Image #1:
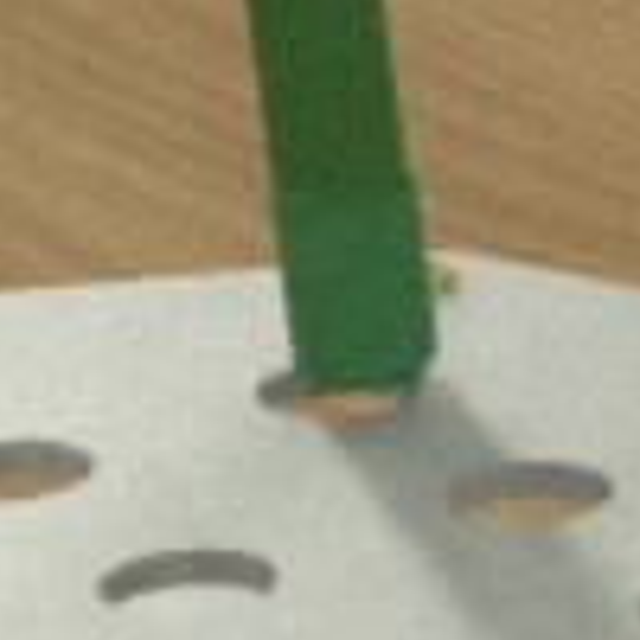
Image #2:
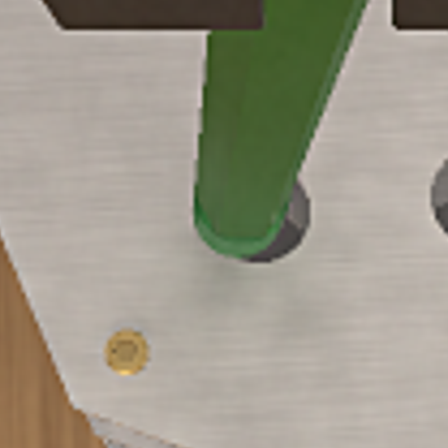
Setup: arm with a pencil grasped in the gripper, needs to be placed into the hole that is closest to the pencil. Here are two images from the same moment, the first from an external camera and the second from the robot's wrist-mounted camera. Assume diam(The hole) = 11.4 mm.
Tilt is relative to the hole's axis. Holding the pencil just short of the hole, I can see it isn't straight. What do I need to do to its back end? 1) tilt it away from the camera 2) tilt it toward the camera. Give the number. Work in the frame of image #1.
2
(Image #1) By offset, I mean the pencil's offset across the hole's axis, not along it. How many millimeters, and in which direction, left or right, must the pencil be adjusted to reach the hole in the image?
2.0 mm, left
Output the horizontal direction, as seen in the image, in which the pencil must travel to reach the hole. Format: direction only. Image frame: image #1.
left
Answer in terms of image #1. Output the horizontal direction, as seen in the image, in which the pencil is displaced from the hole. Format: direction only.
right
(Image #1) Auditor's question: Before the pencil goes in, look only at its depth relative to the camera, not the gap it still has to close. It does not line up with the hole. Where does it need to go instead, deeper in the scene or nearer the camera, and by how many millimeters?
Nearer the camera, 1.2 mm
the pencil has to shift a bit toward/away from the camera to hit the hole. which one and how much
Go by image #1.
toward, 1.2 mm
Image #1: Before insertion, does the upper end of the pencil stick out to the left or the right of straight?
left
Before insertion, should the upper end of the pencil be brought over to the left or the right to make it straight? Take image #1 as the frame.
right
